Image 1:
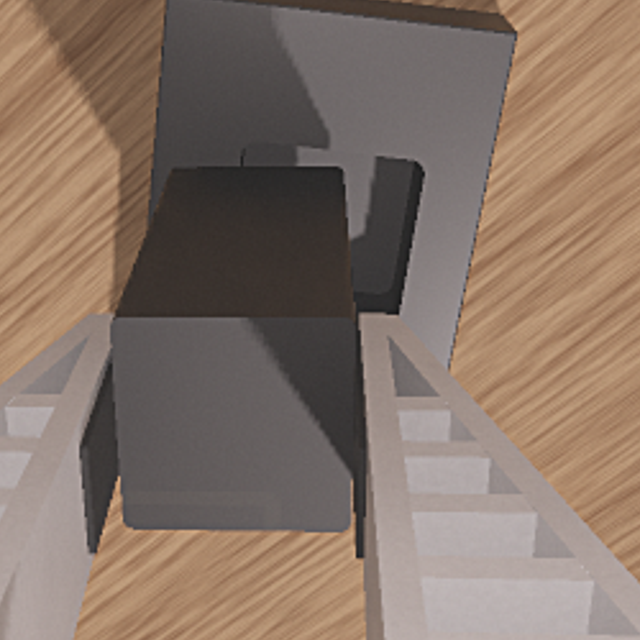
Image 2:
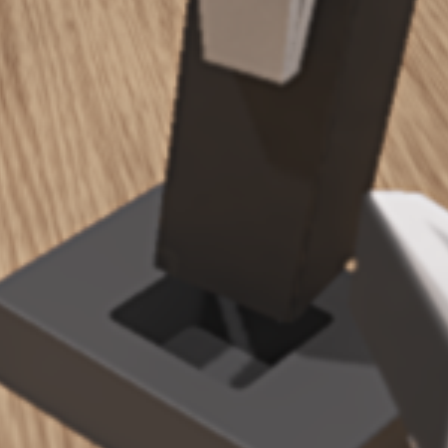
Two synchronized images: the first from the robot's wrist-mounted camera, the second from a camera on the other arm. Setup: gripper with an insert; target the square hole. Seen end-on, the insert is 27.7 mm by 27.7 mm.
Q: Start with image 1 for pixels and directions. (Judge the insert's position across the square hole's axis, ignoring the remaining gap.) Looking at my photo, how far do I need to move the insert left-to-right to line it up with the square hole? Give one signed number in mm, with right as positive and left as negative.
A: +10.5 mm
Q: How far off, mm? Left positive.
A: 10.5 mm
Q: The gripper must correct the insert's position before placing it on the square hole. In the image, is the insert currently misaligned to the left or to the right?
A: To the left
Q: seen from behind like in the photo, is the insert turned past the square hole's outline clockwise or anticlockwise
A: anticlockwise
